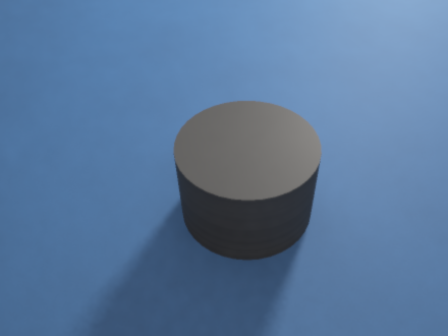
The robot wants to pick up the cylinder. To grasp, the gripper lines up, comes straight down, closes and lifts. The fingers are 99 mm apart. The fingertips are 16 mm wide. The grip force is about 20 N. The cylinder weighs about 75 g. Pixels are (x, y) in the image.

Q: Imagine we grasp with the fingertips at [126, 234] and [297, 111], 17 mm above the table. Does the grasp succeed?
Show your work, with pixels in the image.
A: Way in: clear.
The fingers overlap it by 19 mm from their tips.
Width at the pads: 53 mm
Once gripped, the pads press on it about 10° from head-on.
Weight: about 75 g
Center of mass: [247, 177], 13 mm horizontally from the middle of where it's gripped
The pads can hold that.
Answer: Yes.
